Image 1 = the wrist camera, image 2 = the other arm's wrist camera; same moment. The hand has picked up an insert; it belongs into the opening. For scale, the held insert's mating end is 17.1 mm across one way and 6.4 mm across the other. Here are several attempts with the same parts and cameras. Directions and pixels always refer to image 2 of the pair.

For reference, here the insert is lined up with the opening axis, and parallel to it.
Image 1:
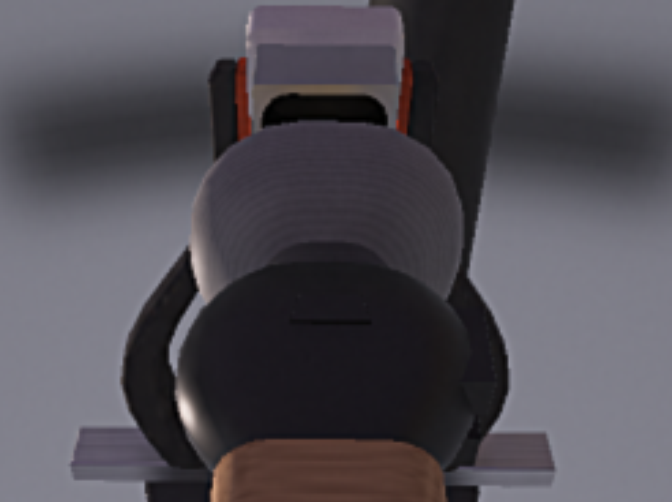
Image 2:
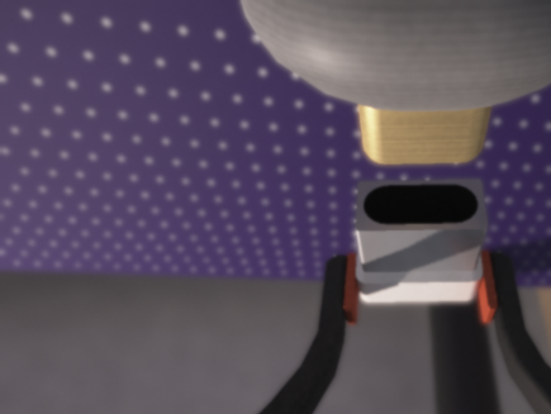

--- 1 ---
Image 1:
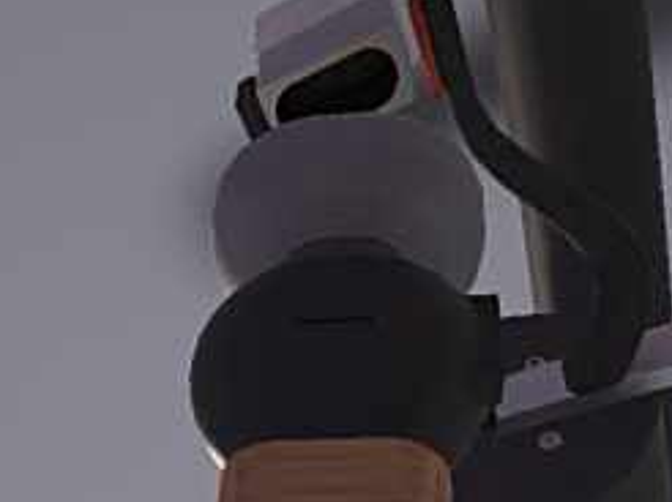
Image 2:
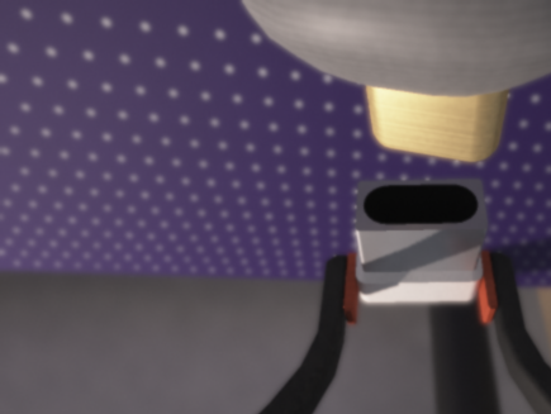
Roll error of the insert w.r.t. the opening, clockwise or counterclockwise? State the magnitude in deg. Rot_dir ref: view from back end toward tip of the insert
Clockwise, 18.6°
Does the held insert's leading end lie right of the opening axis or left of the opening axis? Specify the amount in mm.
Right, 1.5 mm
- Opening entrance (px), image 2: (420, 203)
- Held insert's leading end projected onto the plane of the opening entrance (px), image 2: (428, 212)

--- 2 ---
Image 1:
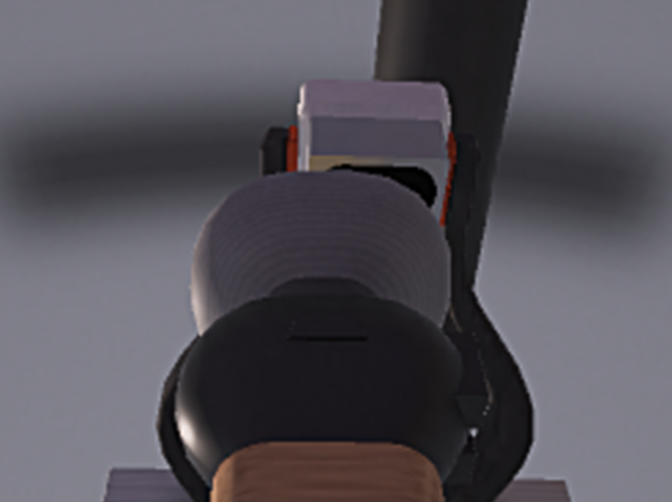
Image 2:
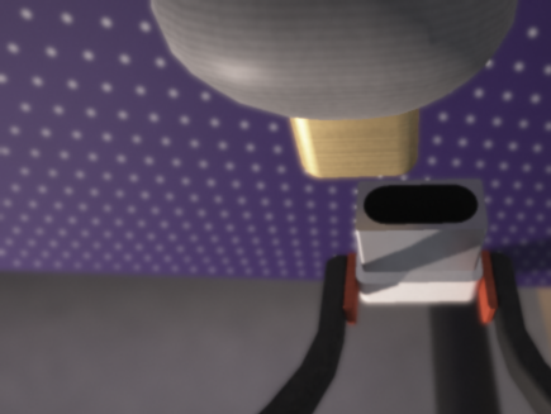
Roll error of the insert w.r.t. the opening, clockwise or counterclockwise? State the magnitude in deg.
Counterclockwise, 1.3°
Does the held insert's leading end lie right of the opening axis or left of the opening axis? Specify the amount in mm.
Left, 9.2 mm
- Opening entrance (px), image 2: (420, 203)
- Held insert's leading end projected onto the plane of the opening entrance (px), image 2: (366, 205)

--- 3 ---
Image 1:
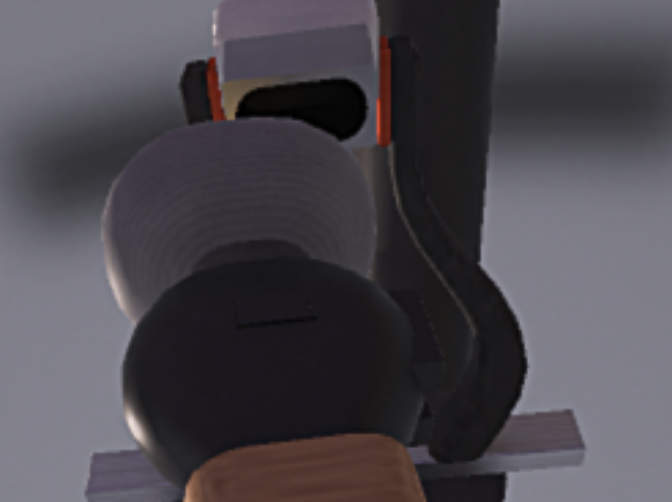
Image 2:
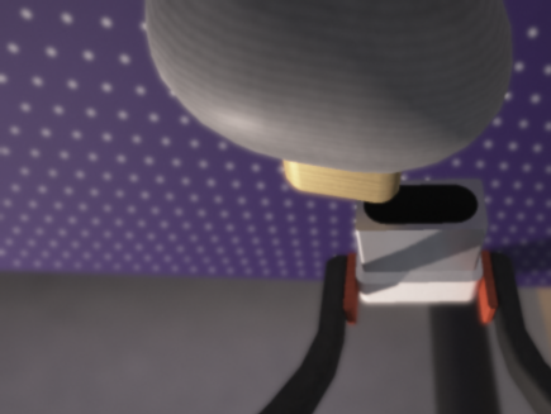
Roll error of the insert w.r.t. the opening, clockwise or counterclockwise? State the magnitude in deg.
Clockwise, 5.6°
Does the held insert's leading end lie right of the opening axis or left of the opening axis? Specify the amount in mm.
Left, 12.1 mm
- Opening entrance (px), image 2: (420, 203)
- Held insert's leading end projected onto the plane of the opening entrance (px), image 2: (349, 212)

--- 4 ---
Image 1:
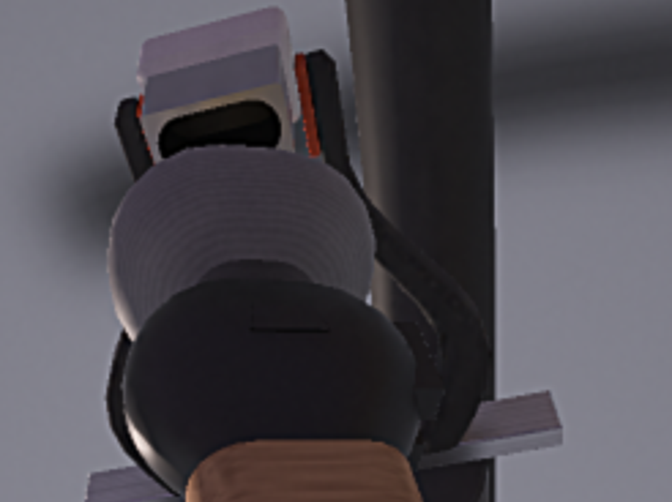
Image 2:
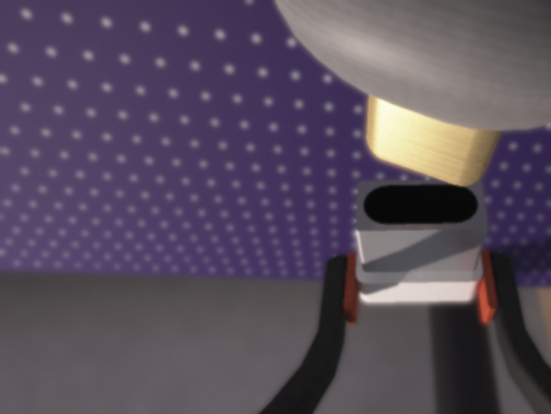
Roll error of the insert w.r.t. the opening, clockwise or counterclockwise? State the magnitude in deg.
Clockwise, 19.9°
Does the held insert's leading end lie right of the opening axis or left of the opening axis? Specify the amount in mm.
Right, 0.3 mm
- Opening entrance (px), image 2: (420, 203)
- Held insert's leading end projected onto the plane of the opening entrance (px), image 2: (421, 214)

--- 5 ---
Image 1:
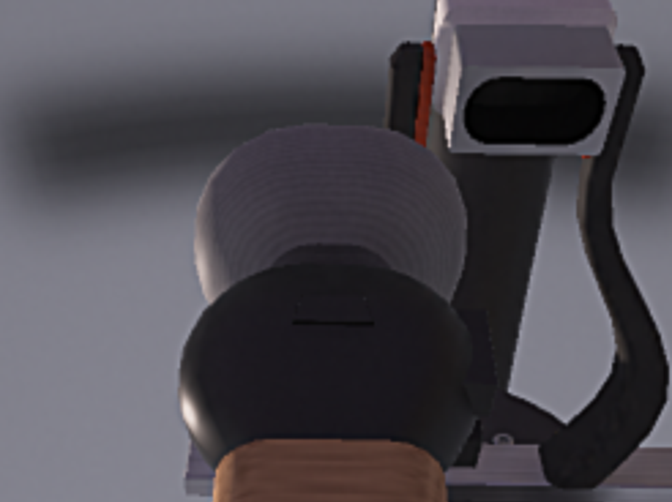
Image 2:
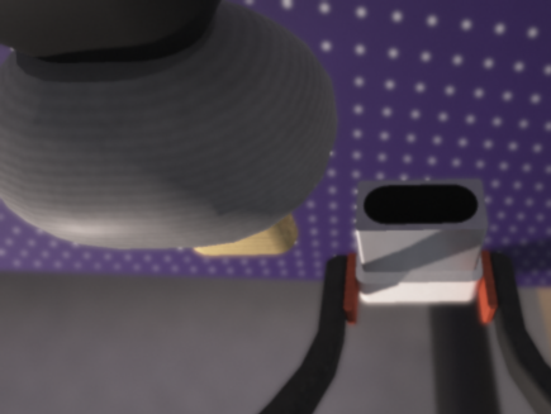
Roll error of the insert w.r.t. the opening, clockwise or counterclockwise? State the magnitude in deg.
0.0°
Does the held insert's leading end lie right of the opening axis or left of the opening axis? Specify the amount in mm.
Left, 29.1 mm
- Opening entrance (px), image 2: (420, 203)
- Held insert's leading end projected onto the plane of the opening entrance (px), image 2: (248, 242)
